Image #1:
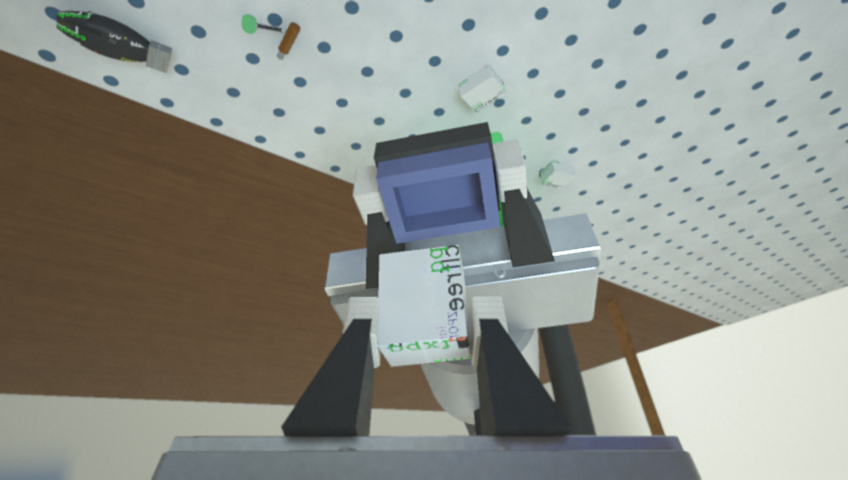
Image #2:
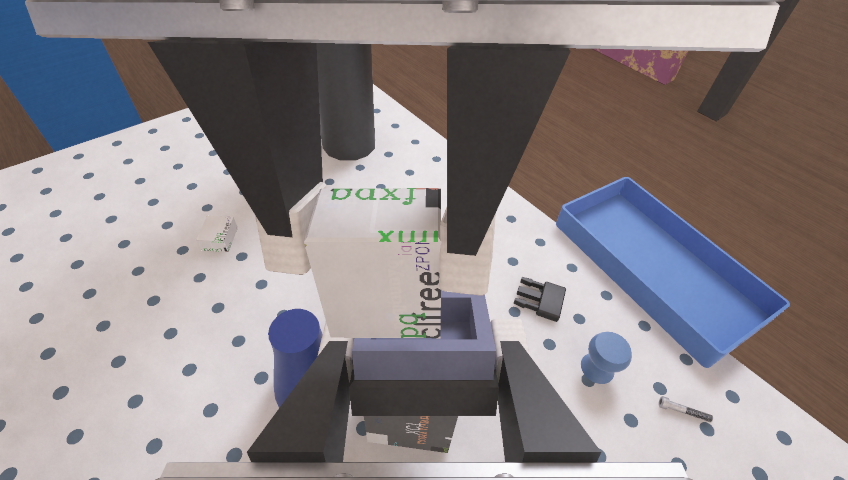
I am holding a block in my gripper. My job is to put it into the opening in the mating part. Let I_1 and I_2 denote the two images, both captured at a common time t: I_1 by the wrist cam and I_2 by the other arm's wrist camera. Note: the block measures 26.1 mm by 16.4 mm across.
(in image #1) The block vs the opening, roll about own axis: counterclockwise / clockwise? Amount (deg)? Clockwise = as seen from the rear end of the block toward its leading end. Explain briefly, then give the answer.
Across its leading end, its midline runs from (387, 266) to (459, 257)
Matched to the opening, that would run from (387, 266) to (459, 256)
So it's rolled about 1° clockwise
Answer: Clockwise, 1 degree

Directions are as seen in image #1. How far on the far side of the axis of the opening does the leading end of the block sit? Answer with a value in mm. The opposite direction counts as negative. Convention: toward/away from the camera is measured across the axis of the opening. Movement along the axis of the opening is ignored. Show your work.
Image #1: leading end at (422, 261), opening at (440, 203)
Image #2: leading end at (388, 311), opening at (424, 317)
Let g be the gap along the axis, d the offset away from image #1's camera, and s the offset to the right in image #1
s ≈ -6.4 mm
In image #1 it looks 19.4 mm out along the axis: 0.57 g + 0.82 d + 0.03 s = 19.4
In image #2 it looks 1.4 mm out along the axis: 0.79 g - 0.61 d - 0.11 s = 1.4
Solving: g = 12.6 mm, d = 15.1 mm
Answer: +15.1

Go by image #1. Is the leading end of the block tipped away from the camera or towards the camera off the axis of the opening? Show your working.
Leading end at (422, 261)
30 mm back along its center line: (426, 344)
If it were straight, that would be at (422, 330)
The difference has a component of 16.9 px away from the camera
At about 2.16 px/mm, that's 16.9 / 2.16 = 7.8 mm
Its rear end leans asin(7.8 / 30) = 15° that way, so its leading end points towards the camera
Answer: Towards

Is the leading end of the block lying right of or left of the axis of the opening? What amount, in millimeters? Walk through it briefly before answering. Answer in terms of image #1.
Leading end at (422, 261), opening at (440, 203)
Gap along the axis ≈ 12.5 mm
Pushed straight in, it lands at (423, 238)
Its miss has a component of 18.3 px left
Scale that way ≈ 2.84 px/mm
Offset = 18.3 / 2.84 = 6.4 mm
Answer: Left, 6.4 mm

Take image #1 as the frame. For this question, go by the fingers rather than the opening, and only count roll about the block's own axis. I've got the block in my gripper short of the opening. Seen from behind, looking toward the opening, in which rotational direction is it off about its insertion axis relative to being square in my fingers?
Counter-clockwise

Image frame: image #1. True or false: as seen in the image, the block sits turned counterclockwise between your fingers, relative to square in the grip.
True

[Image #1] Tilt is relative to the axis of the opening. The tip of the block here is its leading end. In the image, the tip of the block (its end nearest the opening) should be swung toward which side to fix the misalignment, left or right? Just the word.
right

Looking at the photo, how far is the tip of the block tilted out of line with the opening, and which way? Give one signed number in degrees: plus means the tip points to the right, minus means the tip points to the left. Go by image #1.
-2°
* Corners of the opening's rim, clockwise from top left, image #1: (392, 187), (479, 172), (486, 219), (405, 232)
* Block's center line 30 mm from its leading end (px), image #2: (377, 221)
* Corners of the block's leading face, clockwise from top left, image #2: (343, 288), (437, 288), (437, 337), (333, 336)
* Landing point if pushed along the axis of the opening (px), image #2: (389, 349)

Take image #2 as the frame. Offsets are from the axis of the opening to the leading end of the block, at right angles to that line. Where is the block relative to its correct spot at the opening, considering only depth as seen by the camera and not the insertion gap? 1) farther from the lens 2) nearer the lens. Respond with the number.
2

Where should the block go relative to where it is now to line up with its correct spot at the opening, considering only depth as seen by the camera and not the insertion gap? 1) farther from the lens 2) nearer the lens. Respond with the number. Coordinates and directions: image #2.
1
